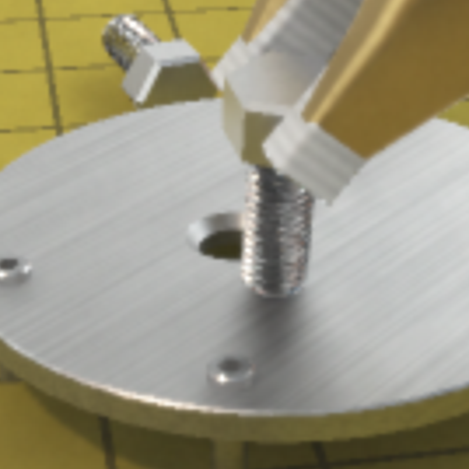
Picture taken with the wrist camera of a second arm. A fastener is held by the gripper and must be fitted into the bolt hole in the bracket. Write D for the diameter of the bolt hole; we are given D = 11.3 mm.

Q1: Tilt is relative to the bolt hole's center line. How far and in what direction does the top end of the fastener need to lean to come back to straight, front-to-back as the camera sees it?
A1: 7.7° away from the camera
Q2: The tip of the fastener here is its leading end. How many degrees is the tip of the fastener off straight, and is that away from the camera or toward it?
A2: 7.7°, away from the camera
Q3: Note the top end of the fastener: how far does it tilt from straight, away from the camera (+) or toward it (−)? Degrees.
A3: -7.7°
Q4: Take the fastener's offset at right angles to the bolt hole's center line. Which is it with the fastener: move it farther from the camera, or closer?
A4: Move it farther from the camera, 15.6 mm.
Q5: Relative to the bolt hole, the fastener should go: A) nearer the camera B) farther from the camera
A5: B
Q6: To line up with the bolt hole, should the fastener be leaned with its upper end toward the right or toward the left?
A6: Its upper end should be leaned toward the left.
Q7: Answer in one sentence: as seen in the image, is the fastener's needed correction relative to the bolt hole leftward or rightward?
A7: Its needed correction is leftward.
